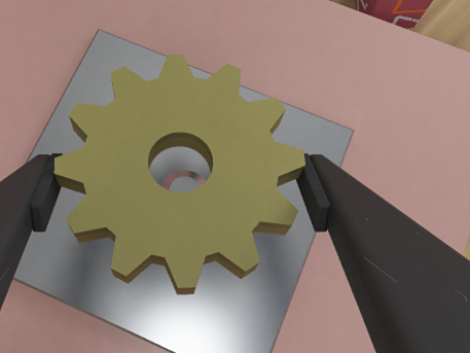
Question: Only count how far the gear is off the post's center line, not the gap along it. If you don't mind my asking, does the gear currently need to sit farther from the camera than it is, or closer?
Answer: closer
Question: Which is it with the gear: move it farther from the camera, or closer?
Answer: Move it closer to the camera, 1.4 mm.
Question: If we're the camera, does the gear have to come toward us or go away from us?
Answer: toward us
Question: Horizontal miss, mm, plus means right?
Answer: -1.2 mm
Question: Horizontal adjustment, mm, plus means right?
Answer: 1.2 mm
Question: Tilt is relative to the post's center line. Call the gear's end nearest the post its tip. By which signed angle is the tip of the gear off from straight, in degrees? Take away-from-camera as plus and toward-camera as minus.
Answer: -5°
